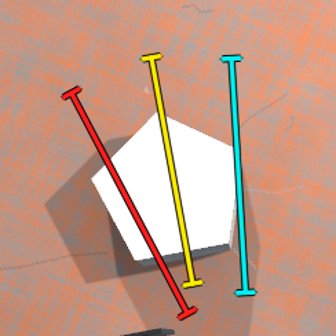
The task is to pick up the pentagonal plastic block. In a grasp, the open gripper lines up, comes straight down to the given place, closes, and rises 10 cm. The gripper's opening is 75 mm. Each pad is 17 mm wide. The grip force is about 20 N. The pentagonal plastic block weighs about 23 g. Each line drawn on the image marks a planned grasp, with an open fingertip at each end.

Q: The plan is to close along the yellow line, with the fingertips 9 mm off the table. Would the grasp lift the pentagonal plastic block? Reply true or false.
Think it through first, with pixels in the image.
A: Open fingertips: (151, 57) and (192, 283)
Way in: clear.
The fingers overlap it by 10 mm from their tips.
Width at the pads: 43 mm
Once gripped, the pads press on it head-on.
Weight: about 23 g
Center of mass: (174, 194), 2 mm horizontally from the middle of where it's gripped
The pads can hold that.
Answer: true
